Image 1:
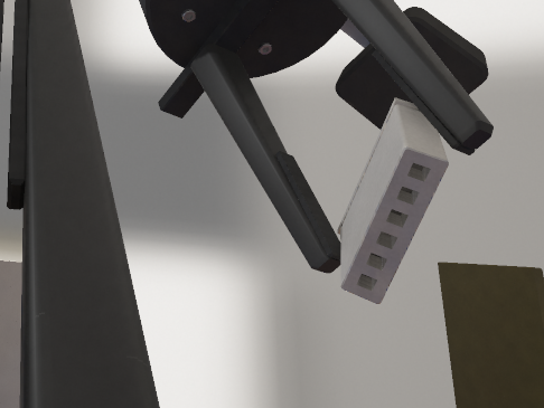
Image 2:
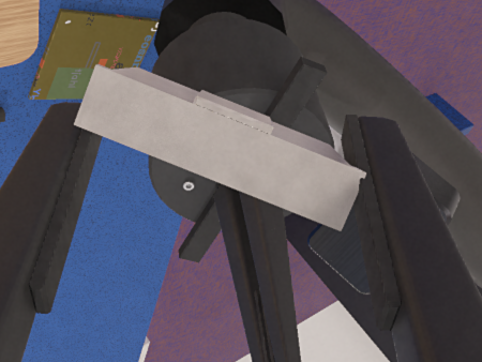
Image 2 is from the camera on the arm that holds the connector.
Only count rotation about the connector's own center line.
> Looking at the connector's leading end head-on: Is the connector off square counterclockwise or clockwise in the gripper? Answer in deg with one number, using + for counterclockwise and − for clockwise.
+19
